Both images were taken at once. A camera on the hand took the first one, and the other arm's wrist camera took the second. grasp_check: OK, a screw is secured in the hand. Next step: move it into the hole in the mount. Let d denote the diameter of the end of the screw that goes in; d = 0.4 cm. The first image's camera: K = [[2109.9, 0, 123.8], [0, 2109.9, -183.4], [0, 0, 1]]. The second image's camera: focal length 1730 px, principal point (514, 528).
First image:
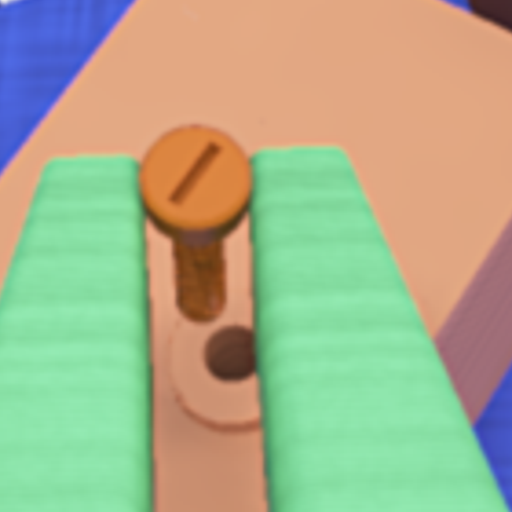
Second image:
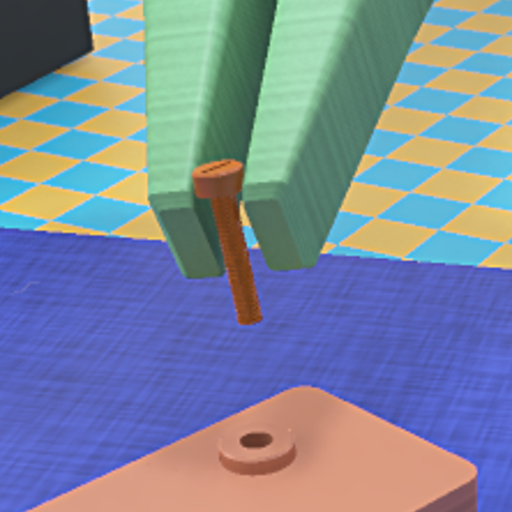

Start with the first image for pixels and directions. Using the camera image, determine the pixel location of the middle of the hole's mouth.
(233, 353)

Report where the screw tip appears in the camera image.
(201, 300)

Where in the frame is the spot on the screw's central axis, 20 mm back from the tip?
(196, 197)

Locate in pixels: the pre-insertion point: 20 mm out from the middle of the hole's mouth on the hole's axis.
(195, 247)

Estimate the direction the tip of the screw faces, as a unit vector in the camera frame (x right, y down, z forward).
[0.05, 0.55, 0.83]

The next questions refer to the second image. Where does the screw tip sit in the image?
(250, 321)

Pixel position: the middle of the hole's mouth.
(256, 440)

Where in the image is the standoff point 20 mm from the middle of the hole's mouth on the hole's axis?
(244, 325)

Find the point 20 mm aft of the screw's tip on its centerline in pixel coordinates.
(222, 193)

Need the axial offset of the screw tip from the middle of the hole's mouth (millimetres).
18.8 mm

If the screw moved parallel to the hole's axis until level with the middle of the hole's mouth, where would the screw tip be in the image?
(261, 427)

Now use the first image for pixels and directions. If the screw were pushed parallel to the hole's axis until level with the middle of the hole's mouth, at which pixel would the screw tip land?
(237, 396)

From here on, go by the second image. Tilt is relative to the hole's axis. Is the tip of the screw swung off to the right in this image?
Yes.

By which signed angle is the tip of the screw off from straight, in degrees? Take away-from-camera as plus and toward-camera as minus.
-7°

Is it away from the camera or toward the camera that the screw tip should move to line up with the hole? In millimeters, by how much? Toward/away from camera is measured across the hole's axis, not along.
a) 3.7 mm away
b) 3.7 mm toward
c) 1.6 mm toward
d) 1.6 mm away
b

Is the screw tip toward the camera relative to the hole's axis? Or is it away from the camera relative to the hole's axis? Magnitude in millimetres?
away, 3.7 mm
